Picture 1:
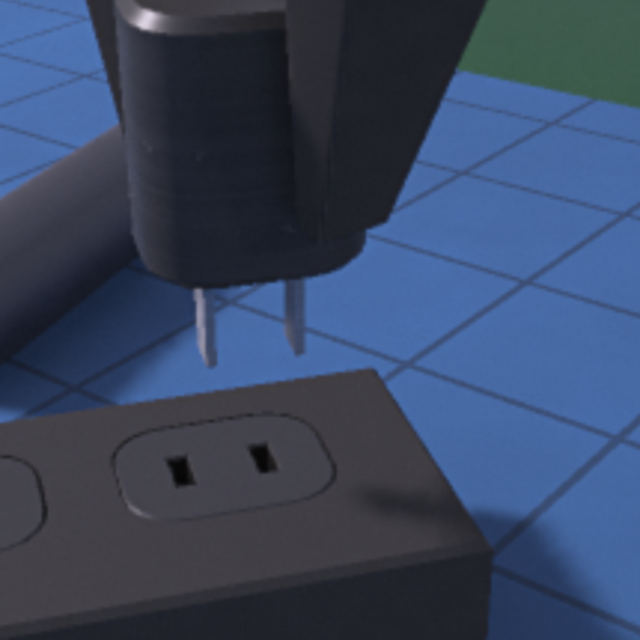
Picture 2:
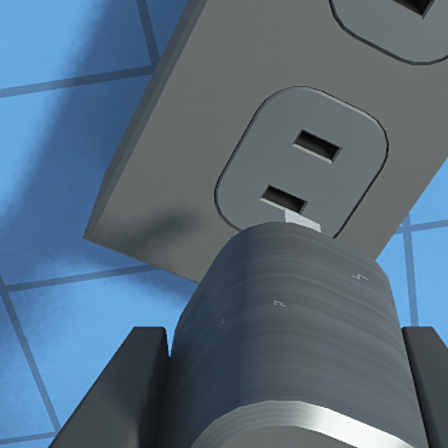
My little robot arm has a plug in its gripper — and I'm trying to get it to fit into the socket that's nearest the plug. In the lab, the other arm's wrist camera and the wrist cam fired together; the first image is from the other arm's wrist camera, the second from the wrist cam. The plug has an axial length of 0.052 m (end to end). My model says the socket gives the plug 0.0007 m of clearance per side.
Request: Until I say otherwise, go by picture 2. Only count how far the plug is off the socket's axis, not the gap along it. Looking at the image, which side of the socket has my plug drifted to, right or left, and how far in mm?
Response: Left, 5 mm
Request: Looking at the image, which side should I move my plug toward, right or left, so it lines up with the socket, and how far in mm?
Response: Right, 5 mm
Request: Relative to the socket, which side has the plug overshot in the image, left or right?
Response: Left
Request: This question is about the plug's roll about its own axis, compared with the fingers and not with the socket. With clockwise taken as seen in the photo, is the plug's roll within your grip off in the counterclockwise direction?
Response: No
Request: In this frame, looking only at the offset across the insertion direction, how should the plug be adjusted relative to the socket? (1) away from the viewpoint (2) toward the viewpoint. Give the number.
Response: 2
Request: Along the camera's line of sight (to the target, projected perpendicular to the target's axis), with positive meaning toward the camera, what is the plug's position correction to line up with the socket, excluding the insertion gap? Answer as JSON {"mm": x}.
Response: {"mm": 2}
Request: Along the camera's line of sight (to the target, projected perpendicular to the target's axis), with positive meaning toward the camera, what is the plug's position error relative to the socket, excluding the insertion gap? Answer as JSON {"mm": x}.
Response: {"mm": -2}
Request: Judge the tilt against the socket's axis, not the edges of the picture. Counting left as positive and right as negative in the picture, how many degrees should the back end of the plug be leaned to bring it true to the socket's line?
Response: -2°
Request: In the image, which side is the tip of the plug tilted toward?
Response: Right
